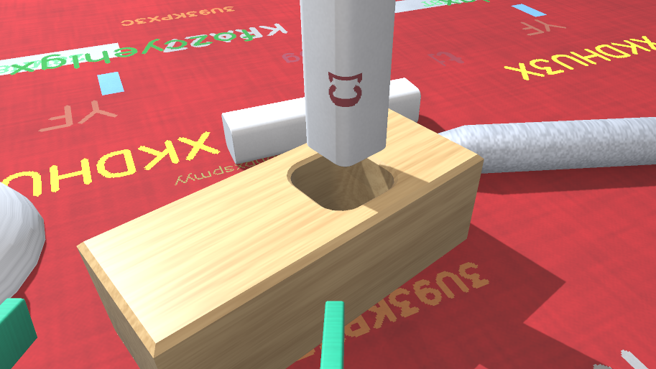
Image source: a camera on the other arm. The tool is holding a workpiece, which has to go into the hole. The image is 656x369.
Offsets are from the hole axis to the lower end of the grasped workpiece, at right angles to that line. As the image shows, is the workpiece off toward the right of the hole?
Yes
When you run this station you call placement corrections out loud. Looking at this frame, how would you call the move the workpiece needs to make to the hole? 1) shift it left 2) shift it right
1
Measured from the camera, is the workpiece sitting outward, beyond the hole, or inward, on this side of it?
Outward
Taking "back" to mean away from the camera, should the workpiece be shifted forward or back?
forward
